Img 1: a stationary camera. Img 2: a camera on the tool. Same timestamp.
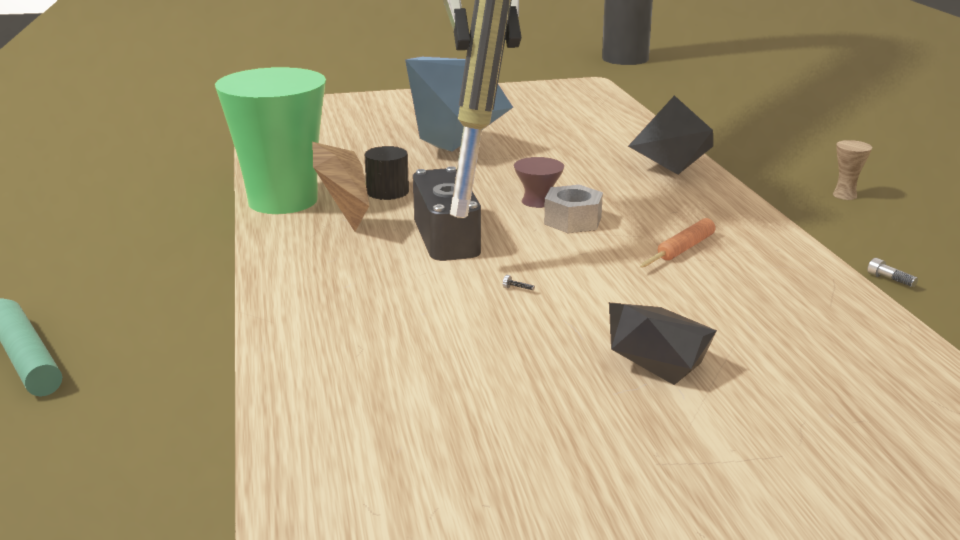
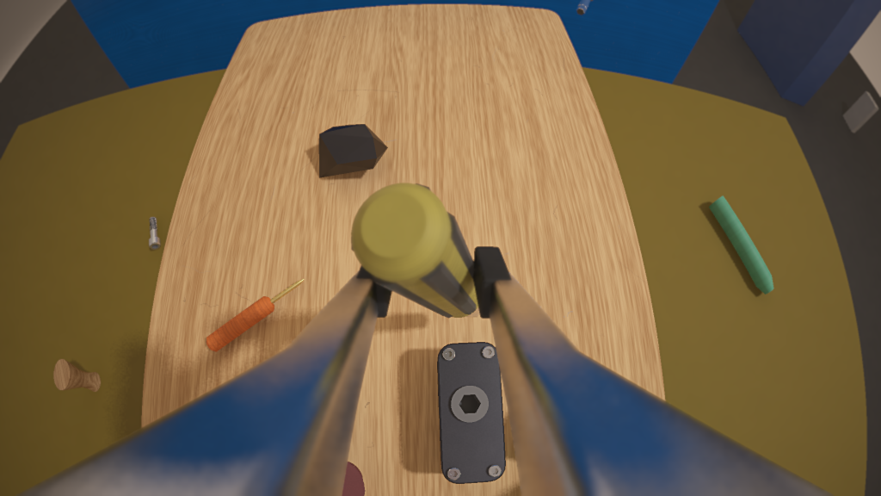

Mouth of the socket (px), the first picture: x=448, y=188
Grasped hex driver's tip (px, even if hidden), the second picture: x=472, y=308
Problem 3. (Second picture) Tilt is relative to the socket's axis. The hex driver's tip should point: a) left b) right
a
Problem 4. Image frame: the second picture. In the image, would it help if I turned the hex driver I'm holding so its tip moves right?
No
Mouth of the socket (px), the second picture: x=469, y=404
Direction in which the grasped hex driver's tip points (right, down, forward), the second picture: [0.18, 0.26, 0.95]
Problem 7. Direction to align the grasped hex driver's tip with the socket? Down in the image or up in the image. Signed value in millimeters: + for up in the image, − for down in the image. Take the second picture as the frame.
-45
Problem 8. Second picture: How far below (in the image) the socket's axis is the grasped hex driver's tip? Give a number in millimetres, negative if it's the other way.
-45
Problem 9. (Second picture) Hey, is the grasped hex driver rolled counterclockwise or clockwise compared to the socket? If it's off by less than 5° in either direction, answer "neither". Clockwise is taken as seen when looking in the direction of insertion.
neither
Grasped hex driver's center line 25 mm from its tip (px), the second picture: x=466, y=302
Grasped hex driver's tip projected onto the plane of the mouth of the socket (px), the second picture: x=471, y=310
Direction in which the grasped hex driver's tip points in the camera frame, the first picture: [-0.16, 0.94, 0.29]
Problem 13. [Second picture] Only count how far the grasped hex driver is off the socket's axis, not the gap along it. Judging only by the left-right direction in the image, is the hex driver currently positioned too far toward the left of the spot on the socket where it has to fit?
No
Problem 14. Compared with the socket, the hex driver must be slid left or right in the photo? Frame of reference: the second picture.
Left
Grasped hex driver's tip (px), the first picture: x=458, y=215
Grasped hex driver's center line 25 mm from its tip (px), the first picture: x=466, y=169
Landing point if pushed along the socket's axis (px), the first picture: x=458, y=220
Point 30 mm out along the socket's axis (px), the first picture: x=447, y=138
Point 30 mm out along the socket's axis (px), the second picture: x=476, y=403
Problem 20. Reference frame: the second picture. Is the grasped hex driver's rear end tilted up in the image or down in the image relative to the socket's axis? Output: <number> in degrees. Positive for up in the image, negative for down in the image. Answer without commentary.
-8.2
